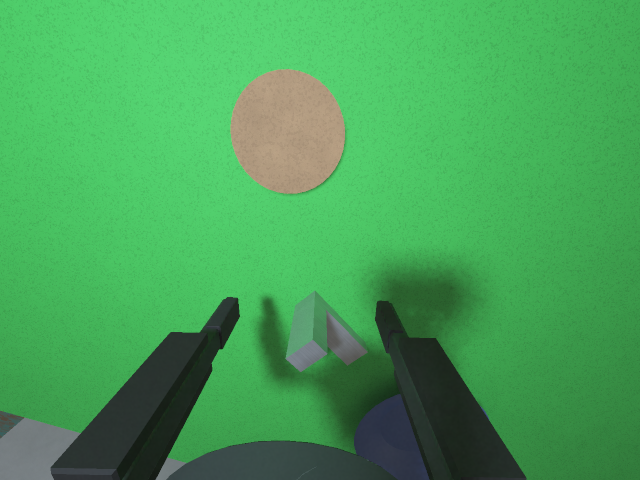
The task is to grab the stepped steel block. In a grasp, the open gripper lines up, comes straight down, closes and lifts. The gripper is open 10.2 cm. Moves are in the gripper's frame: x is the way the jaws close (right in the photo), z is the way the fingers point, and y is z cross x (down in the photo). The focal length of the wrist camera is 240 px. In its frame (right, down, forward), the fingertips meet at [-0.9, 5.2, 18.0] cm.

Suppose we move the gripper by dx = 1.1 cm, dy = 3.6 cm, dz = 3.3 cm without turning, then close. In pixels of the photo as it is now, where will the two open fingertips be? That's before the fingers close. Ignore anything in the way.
[265, 320] and [375, 323]

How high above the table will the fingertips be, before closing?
3.3 cm

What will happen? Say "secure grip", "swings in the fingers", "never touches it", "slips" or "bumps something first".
secure grip
